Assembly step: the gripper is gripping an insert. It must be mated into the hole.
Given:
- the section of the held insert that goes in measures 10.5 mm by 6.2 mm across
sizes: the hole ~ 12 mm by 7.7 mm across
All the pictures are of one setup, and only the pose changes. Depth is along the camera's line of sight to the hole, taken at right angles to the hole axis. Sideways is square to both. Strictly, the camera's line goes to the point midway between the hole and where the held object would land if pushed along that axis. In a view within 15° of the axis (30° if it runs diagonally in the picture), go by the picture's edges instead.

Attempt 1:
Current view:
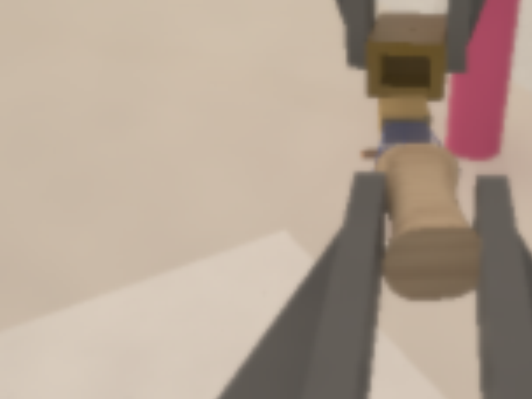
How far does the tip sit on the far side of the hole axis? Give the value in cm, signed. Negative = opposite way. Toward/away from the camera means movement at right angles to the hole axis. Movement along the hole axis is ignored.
0.5

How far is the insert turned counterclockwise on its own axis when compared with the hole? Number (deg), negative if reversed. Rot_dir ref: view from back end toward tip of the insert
0
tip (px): [401, 109]

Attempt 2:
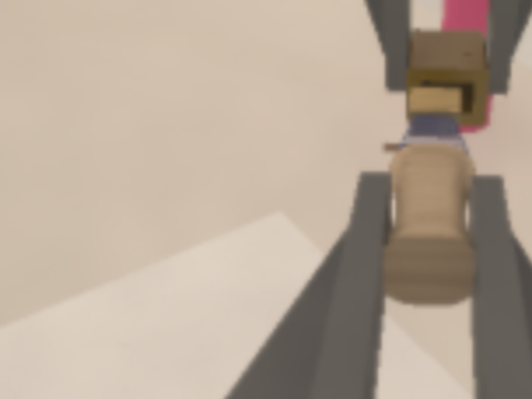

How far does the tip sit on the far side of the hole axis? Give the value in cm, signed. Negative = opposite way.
-0.2

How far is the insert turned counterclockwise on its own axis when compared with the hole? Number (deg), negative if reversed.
0
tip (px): [434, 100]

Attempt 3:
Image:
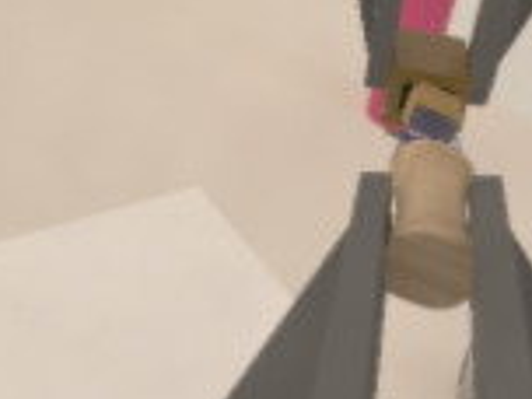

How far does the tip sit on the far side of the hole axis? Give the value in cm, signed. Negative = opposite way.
-0.1

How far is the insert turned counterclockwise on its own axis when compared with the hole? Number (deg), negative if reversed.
-15
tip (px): [433, 100]

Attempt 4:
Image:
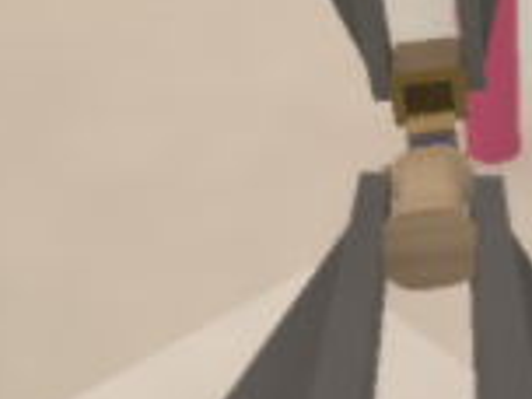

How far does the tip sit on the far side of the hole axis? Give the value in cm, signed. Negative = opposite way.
0.1

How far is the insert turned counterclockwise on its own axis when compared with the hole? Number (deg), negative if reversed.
2
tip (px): [433, 128]

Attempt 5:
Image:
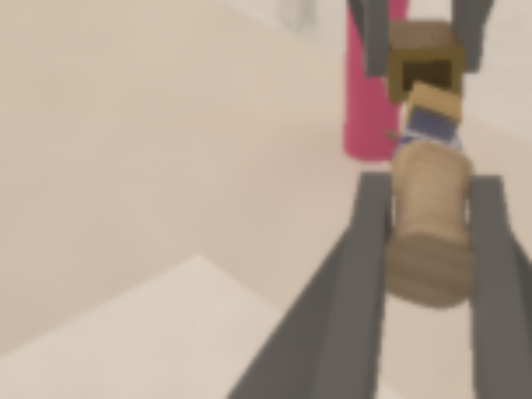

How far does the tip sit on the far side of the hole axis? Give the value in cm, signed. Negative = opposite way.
-0.1

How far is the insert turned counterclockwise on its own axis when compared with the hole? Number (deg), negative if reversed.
-20
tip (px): [433, 100]

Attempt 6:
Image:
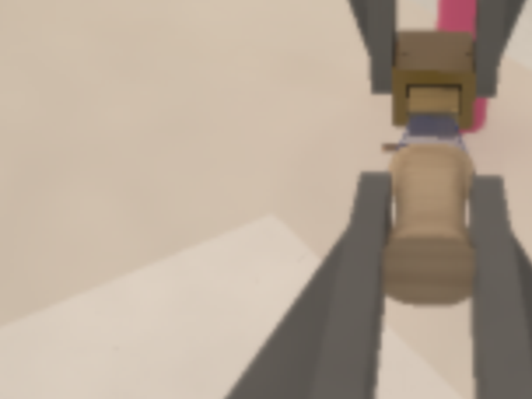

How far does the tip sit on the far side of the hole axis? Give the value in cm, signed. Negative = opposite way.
0.0

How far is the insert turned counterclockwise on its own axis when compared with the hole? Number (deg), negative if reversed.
0
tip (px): [433, 100]

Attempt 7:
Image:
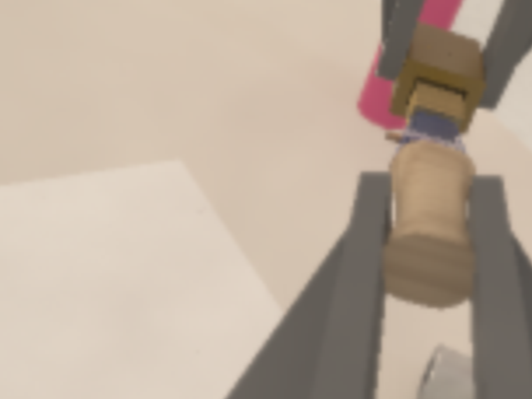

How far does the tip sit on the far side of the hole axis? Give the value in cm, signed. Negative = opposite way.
0.0

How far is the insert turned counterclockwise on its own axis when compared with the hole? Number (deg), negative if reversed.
0
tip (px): [435, 100]

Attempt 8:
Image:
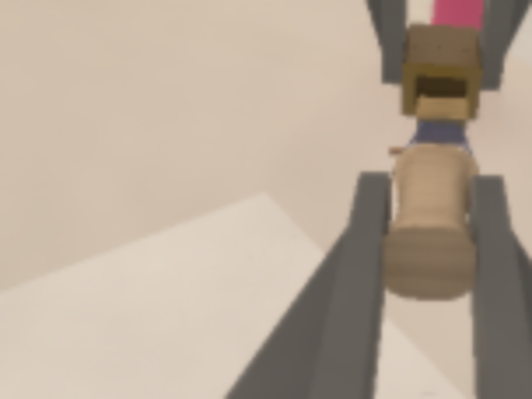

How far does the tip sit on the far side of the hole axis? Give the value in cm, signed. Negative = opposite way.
0.0

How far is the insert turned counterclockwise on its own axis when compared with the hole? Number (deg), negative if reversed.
2
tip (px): [443, 110]
